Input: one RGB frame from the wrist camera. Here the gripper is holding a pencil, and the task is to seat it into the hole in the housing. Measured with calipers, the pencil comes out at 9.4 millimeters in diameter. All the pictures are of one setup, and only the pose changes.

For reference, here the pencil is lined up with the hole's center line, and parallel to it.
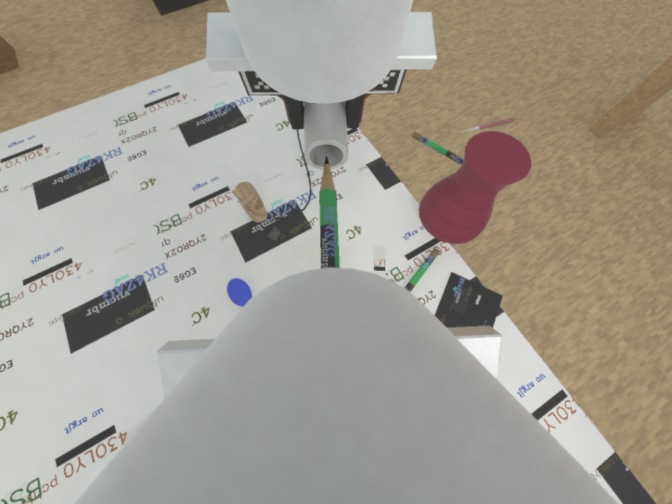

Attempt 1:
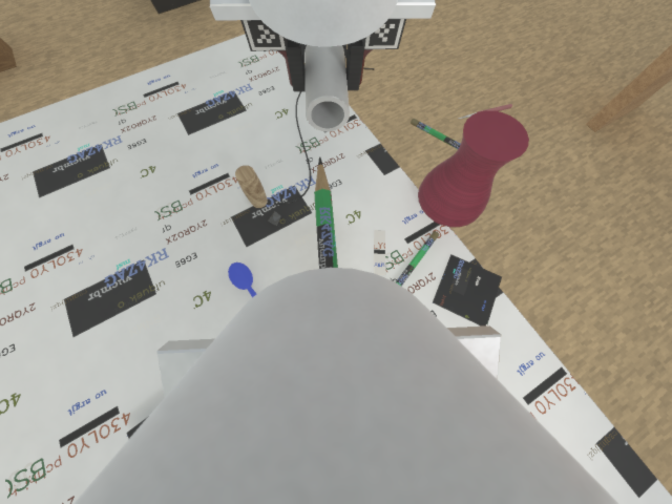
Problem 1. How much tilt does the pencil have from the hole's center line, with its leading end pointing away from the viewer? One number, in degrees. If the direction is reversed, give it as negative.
0
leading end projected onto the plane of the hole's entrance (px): (318, 123)

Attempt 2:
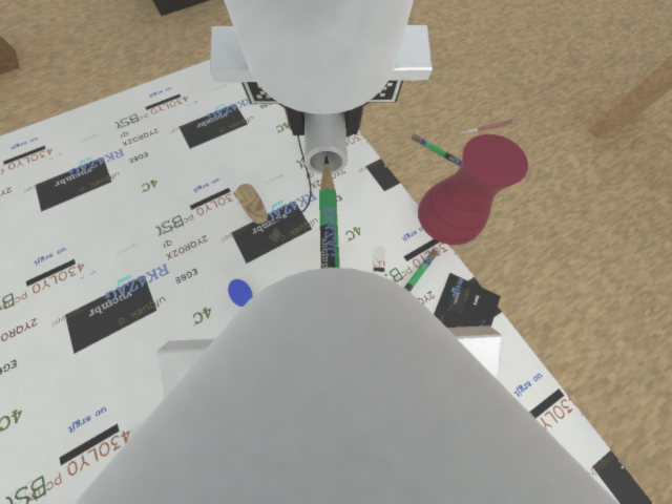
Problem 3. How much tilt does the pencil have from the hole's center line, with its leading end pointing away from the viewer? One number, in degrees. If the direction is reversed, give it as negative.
0
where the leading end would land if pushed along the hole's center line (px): (326, 156)

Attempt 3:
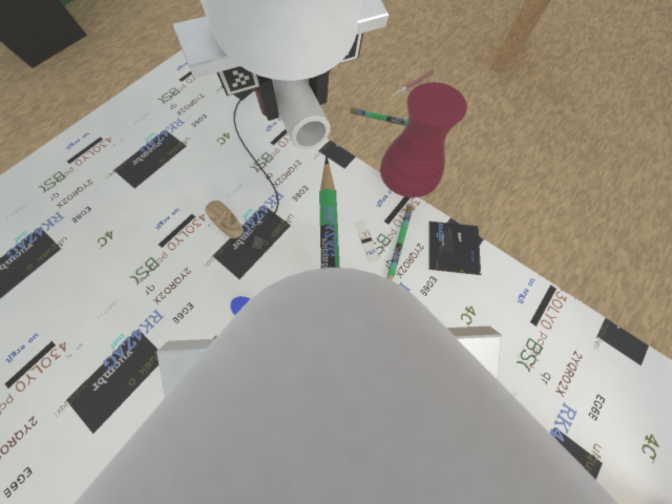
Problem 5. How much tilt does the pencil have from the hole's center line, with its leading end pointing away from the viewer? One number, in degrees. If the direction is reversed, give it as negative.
6
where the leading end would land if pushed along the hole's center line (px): (311, 127)

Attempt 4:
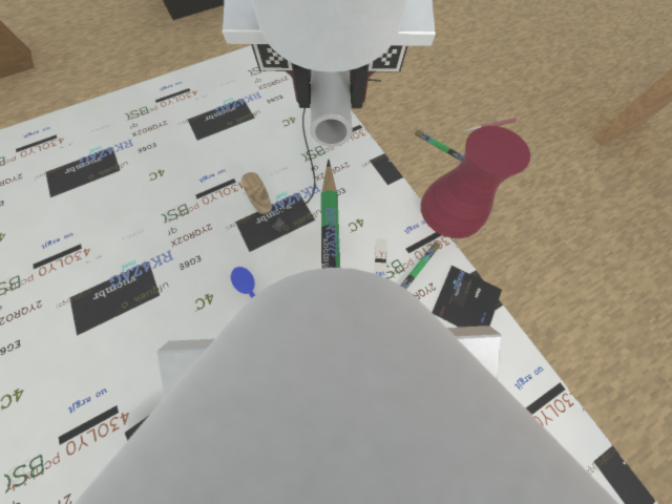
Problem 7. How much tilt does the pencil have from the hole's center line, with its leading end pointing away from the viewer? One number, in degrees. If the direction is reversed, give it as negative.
1
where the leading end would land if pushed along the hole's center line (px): (328, 132)

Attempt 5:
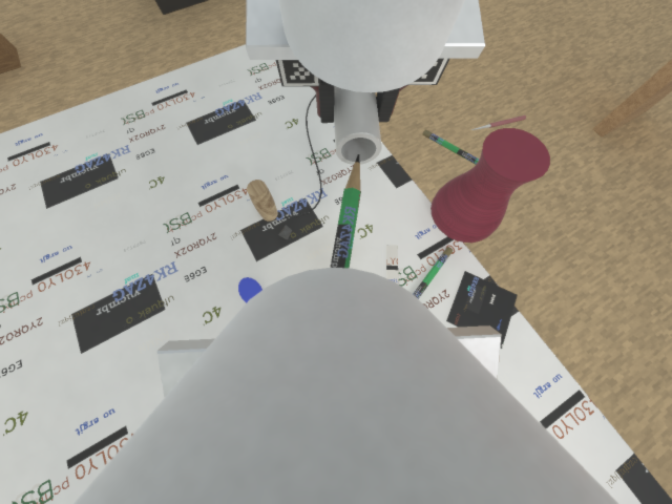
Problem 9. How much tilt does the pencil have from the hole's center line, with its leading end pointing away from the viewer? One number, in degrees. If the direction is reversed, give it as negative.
-1
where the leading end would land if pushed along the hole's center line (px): (358, 152)
